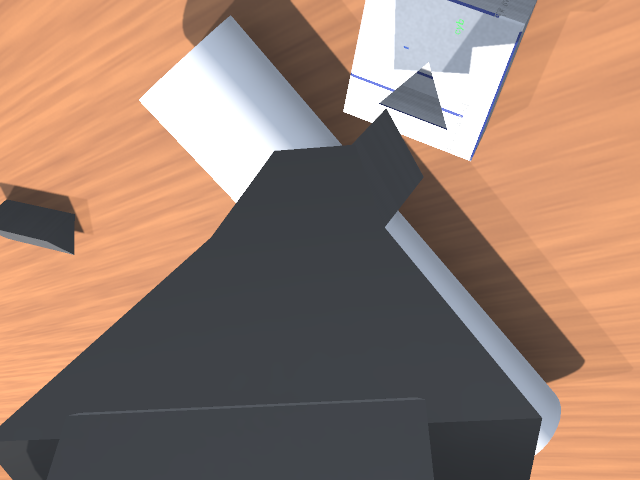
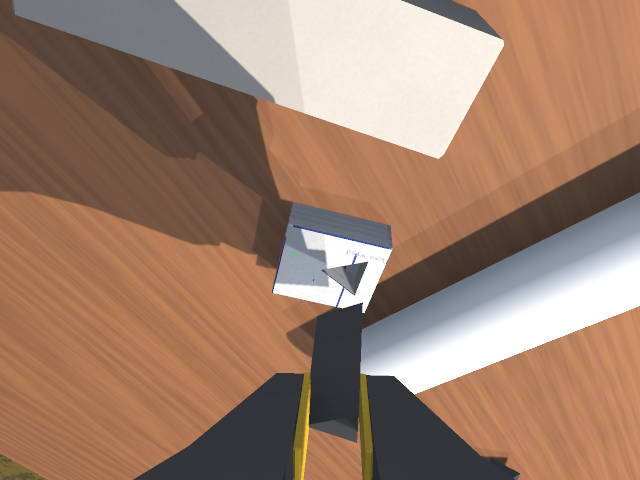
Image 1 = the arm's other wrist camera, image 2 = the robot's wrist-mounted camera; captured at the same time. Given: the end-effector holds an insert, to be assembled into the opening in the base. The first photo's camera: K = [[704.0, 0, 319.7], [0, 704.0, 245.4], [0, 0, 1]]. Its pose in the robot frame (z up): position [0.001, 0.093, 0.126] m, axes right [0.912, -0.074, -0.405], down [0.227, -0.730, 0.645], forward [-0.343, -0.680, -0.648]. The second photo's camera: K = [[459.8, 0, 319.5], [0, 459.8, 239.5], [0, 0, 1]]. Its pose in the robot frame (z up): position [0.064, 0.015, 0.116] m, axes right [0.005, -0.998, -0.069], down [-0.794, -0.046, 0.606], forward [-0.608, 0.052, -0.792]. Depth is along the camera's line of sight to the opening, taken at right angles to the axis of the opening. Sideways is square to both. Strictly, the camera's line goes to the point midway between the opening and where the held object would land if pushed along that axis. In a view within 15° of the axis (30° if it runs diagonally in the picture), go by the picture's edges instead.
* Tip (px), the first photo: (387, 148)
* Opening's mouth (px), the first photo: (417, 99)
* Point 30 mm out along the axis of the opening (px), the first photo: (366, 182)
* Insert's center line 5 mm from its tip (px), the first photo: (375, 162)
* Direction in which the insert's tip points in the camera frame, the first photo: [0.51, -0.60, 0.62]
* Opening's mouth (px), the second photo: (347, 276)
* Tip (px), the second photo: (346, 317)
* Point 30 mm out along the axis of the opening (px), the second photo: (345, 347)
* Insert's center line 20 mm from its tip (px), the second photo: (342, 378)
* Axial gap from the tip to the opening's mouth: 18.6 mm
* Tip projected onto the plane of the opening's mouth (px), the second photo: (348, 276)
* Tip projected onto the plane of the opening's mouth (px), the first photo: (417, 99)

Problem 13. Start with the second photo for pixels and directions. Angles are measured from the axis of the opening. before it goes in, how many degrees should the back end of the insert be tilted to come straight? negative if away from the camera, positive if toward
+7°

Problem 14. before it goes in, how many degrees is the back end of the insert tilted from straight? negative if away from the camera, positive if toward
-7°

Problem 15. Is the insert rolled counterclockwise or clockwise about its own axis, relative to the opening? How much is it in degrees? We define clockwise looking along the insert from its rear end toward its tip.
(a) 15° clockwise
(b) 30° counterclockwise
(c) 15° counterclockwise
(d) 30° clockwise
c

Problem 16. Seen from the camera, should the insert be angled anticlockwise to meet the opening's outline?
No

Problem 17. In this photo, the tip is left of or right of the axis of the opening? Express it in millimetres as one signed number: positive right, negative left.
0.1

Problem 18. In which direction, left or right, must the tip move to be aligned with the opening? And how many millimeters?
0.1 mm left

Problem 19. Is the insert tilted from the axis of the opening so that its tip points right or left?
Right

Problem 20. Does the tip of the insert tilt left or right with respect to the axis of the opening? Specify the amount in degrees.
2° right
